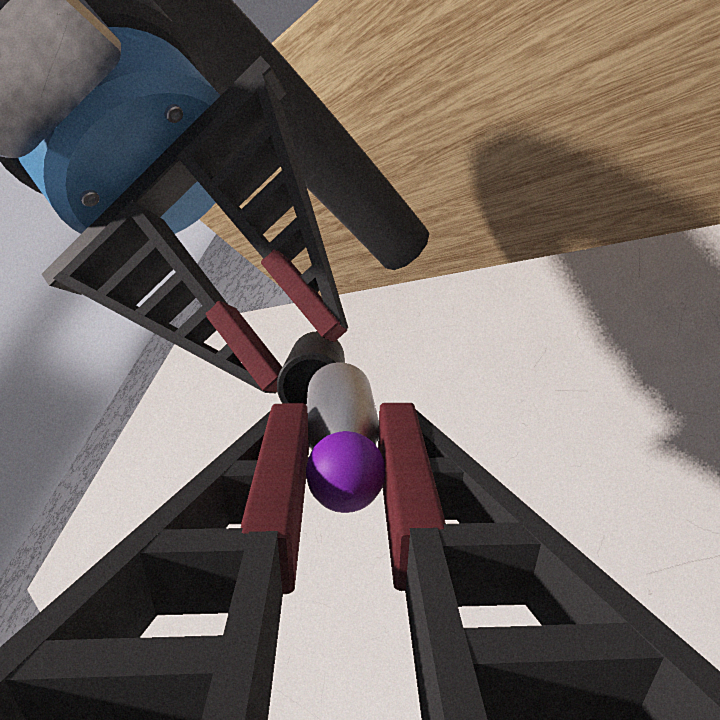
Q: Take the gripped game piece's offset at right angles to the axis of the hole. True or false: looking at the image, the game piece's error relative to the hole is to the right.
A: True

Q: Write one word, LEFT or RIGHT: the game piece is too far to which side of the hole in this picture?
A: RIGHT

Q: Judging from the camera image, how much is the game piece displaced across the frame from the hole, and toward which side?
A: 6.4 mm toward the right

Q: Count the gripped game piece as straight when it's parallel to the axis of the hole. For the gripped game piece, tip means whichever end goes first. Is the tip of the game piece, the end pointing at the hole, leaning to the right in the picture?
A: No

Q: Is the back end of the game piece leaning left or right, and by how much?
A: Right, 2°

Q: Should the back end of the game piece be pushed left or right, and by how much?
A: Left, 2°

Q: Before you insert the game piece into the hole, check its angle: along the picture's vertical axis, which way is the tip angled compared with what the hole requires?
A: Up

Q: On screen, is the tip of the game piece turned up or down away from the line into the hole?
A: up

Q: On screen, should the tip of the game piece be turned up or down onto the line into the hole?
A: down

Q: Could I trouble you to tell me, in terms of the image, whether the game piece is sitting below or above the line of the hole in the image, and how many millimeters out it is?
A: Above, 2.4 mm

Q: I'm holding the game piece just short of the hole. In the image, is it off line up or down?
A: up
